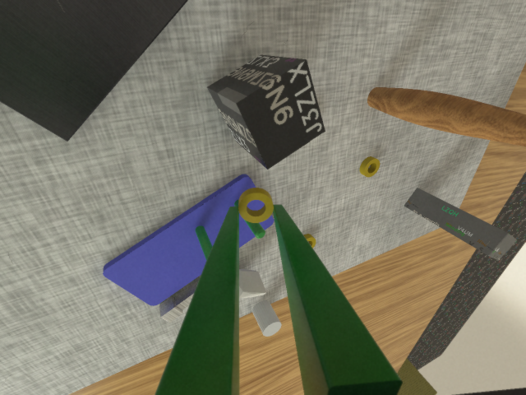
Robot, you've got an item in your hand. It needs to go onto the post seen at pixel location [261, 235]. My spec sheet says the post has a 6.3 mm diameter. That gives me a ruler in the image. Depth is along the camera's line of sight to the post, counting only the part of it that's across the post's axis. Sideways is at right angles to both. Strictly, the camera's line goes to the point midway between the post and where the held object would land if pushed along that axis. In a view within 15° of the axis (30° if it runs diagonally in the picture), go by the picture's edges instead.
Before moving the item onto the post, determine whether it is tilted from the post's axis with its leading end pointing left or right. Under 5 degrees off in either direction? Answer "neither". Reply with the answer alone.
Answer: Right
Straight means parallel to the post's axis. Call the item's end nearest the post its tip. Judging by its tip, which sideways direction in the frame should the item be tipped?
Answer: Left
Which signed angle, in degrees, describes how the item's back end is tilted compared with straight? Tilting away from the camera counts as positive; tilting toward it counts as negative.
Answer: -13.2°
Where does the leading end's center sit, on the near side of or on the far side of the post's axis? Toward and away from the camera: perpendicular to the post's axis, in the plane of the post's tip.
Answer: Near side
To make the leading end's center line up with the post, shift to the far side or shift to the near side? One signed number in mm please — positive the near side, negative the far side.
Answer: -24.2
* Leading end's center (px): [255, 202]
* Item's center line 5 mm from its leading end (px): [256, 207]
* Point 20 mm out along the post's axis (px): [278, 258]
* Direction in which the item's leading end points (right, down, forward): [-0.08, -0.47, 0.88]
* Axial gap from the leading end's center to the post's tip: 3.0 mm
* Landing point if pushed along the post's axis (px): [253, 199]
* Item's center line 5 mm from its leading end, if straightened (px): [259, 207]
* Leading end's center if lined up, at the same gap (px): [263, 238]
